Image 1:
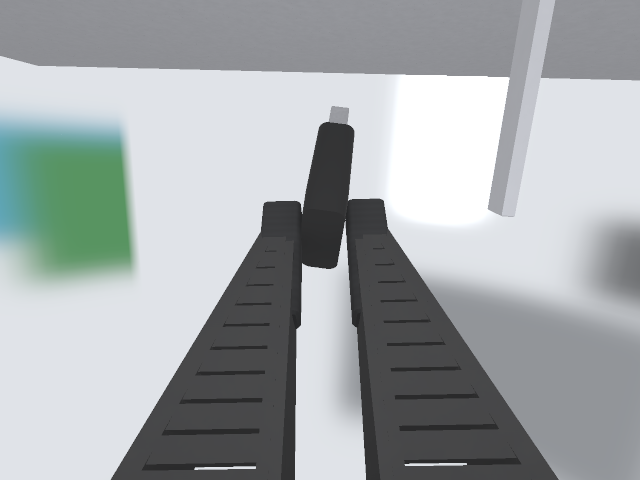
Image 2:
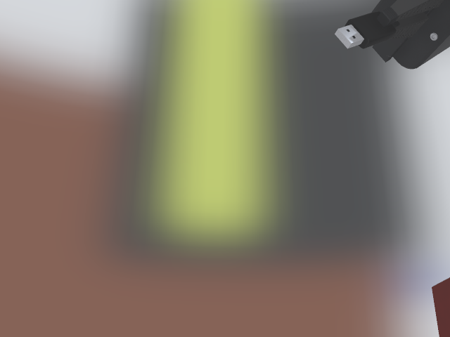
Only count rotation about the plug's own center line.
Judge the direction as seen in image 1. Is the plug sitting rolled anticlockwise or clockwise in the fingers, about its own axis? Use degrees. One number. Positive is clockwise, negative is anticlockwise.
5
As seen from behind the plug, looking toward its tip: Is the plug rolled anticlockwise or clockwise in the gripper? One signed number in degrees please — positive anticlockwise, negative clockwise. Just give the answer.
-5
